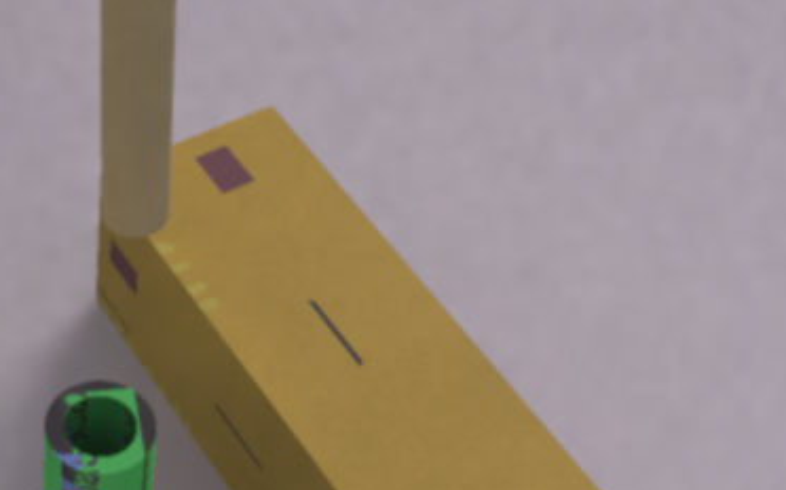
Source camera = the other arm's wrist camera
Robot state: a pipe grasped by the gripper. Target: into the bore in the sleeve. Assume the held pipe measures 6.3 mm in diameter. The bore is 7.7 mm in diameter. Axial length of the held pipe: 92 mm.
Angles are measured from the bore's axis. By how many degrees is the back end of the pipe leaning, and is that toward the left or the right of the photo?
1.7°, toward the left.
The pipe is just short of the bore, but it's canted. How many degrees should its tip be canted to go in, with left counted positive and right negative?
+1.7°
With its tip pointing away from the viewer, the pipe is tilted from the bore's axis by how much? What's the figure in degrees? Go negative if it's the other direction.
1.1
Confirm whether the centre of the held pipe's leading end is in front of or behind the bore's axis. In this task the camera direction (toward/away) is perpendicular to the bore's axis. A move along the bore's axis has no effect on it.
Behind
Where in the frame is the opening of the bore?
(100, 426)
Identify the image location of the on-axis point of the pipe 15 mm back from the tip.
(136, 100)
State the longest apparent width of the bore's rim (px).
75
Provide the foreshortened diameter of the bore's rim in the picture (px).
61
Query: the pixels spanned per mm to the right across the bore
9.7
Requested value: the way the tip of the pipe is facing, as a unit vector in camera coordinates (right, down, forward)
[0.05, 0.66, 0.75]
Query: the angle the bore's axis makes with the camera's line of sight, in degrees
34.6
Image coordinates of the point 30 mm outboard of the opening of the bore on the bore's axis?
(109, 239)
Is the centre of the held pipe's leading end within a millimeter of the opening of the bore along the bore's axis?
No
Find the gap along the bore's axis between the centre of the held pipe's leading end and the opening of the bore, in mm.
30.9
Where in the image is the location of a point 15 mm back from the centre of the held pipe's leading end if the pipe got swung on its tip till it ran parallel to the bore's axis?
(142, 98)
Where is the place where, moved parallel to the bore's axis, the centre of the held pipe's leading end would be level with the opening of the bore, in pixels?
(123, 405)
